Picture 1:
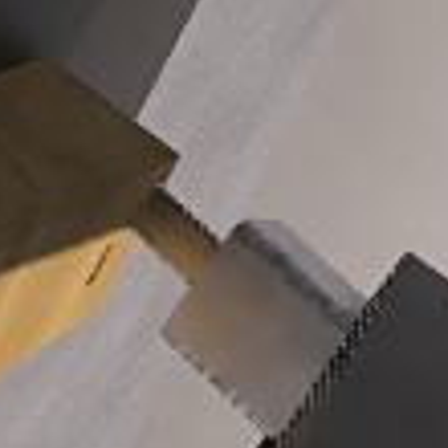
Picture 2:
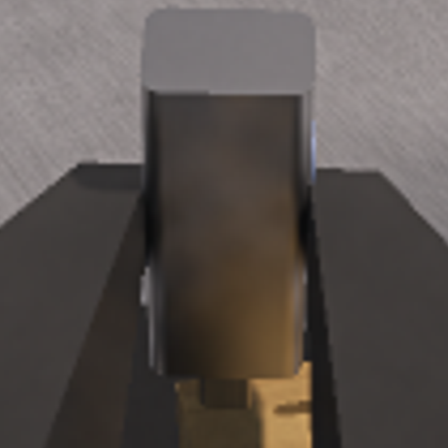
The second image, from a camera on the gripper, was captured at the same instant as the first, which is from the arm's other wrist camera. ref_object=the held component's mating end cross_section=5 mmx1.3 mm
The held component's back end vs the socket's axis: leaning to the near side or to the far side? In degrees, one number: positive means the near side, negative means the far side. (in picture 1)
11

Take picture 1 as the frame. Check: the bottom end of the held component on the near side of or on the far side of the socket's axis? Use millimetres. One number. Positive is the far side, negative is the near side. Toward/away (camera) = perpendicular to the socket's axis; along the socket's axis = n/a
-2.2

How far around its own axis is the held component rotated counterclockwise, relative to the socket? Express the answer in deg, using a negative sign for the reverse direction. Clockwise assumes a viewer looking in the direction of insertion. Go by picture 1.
-13

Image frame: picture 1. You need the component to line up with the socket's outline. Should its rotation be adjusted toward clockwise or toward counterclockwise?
It should be adjusted toward counterclockwise.

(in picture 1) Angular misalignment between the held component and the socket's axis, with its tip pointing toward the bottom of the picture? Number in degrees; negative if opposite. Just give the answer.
-6

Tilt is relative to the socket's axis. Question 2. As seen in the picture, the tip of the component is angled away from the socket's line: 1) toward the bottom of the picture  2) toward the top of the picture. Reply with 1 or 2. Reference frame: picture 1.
2

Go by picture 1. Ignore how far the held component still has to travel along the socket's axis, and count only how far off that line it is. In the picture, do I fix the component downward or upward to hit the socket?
Fix it downward in the picture.
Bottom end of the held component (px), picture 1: (144, 206)
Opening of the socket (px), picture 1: (99, 264)
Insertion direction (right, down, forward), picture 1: [-0.80, -0.60, 0.08]
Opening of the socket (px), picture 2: (301, 407)
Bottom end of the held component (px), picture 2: (226, 403)
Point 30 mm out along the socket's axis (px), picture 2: (299, 133)
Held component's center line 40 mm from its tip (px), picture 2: (228, 86)
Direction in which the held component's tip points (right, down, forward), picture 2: [-0.01, 0.68, 0.73]
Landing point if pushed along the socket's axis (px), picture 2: (226, 408)
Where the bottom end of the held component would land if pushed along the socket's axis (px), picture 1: (138, 202)

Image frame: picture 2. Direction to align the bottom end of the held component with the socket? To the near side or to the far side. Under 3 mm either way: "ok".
ok
